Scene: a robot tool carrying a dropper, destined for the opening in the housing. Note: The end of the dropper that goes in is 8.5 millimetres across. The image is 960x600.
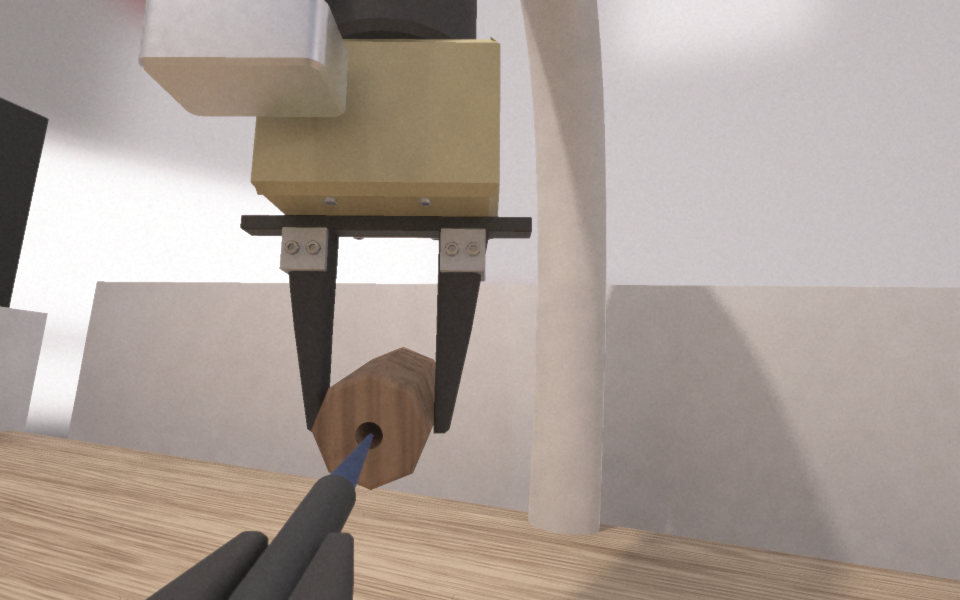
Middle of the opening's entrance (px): (369, 435)
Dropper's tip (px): (370, 435)
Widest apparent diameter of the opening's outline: 28 px
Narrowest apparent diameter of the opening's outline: 27 px
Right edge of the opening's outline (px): (382, 435)
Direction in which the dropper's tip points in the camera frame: [-0.03, -0.03, 1.00]
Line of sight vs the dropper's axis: 18.2°
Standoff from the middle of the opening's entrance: 2.7 mm
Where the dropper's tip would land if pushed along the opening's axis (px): (372, 433)
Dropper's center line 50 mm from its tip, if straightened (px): (328, 492)
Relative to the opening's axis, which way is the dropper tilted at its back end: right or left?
Right
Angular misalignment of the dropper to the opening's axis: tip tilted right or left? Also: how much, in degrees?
Left, 2.3°
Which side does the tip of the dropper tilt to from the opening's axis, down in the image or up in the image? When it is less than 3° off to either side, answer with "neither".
neither
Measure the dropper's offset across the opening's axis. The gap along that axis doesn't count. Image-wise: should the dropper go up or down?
Down
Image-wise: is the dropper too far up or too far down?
Too far up
